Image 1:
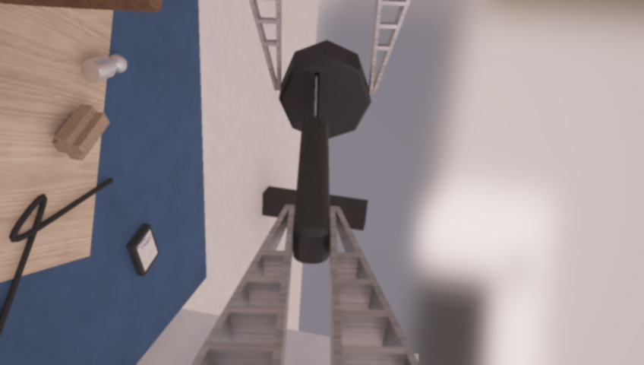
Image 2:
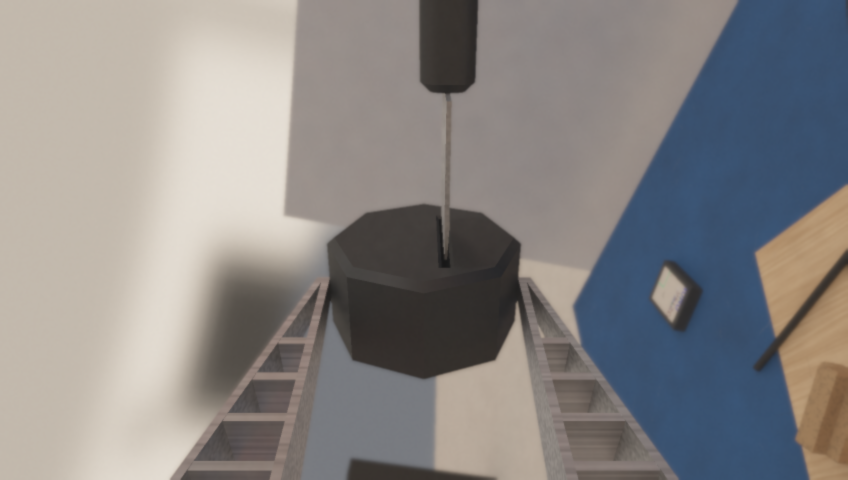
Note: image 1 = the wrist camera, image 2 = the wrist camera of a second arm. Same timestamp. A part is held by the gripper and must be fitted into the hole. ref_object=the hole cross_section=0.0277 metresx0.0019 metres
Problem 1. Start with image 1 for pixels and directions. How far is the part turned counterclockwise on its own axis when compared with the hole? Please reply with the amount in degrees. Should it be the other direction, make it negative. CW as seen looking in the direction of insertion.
0.0
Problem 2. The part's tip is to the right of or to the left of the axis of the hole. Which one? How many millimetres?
0 mm
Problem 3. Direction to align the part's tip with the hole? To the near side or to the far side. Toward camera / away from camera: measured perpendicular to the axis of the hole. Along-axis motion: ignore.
Far side
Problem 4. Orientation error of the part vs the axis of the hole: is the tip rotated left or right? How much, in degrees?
0.0°
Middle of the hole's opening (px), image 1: (315, 99)
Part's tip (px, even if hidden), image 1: (315, 96)
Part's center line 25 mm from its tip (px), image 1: (315, 120)
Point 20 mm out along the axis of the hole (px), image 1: (315, 118)
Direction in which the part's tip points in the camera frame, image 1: [0.00, -0.59, 0.81]
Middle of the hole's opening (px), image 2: (444, 239)
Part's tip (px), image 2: (444, 237)
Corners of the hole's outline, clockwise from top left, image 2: (438, 216), (446, 216), (450, 266), (441, 266)
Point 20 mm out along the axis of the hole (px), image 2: (445, 158)
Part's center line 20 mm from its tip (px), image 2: (445, 155)
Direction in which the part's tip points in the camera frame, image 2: [0.00, 0.90, 0.43]
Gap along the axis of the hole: 1 mm
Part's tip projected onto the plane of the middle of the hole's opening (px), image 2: (444, 242)
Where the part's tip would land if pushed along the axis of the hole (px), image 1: (315, 95)
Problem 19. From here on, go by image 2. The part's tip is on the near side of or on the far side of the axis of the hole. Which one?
Near side
